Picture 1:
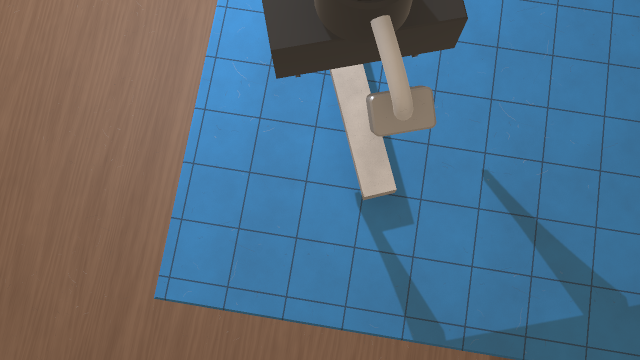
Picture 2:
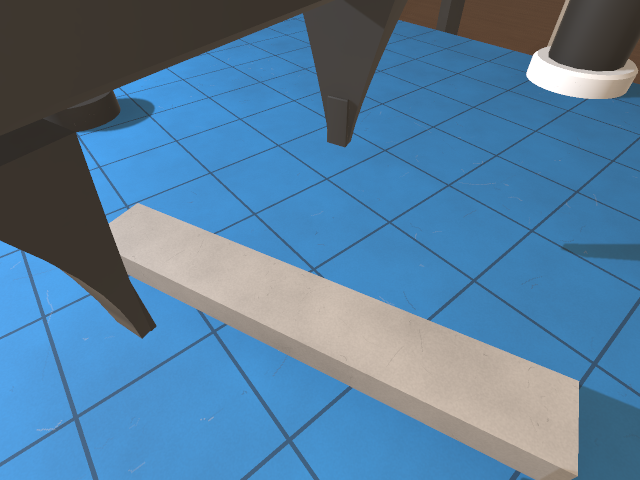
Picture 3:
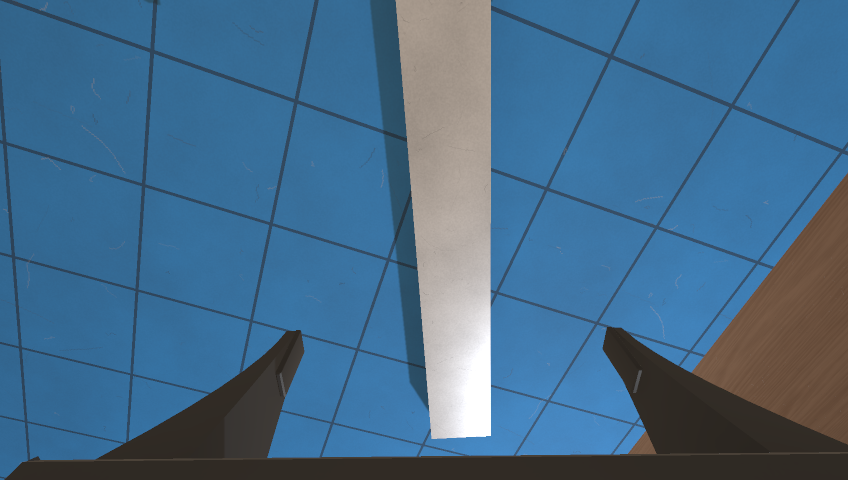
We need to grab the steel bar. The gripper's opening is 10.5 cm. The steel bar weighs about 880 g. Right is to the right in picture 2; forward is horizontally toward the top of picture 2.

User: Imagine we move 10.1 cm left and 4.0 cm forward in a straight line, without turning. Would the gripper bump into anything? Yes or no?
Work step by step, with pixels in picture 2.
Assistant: Path of the gripper's tip: (264, 210) to (42, 152)
Height above the table: 5.8 cm to 5.8 cm
Nothing is in the way.
Answer: No
